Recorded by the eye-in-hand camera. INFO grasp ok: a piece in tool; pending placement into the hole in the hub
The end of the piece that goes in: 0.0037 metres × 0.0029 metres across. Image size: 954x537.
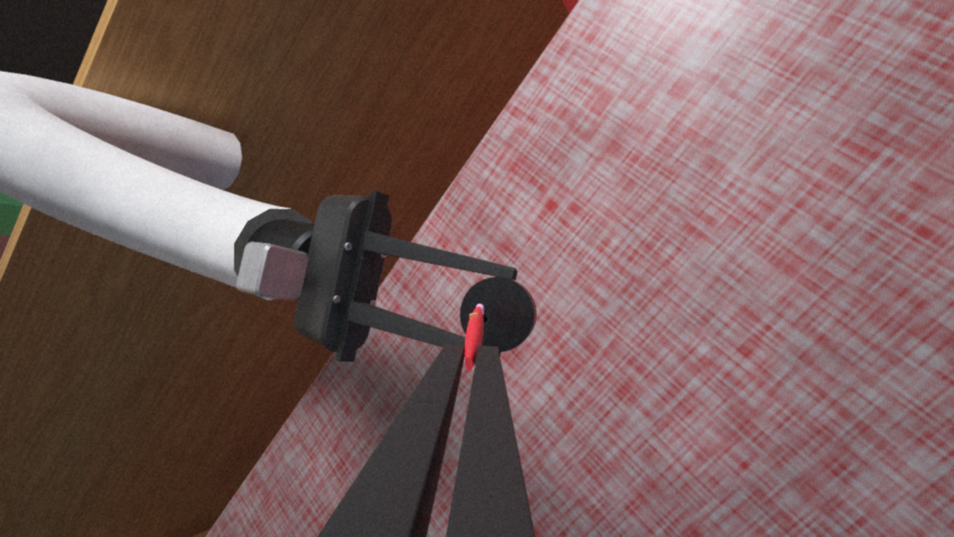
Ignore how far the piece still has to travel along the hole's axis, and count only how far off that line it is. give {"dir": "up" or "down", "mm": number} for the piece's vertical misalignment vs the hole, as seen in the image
{"dir": "up", "mm": 5.2}
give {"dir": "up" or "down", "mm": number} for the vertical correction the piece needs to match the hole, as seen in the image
{"dir": "down", "mm": 5.2}
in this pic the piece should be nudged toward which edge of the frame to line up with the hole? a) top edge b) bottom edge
b
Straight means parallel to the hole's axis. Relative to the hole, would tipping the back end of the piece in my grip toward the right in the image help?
No
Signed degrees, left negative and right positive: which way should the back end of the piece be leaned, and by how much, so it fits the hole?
-9°
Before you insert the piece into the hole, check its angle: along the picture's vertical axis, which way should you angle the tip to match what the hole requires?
Down
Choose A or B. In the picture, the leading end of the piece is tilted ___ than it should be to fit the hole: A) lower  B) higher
B
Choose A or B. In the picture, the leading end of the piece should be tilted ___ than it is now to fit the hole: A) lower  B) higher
A
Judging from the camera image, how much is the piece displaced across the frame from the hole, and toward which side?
0.8 mm toward the right
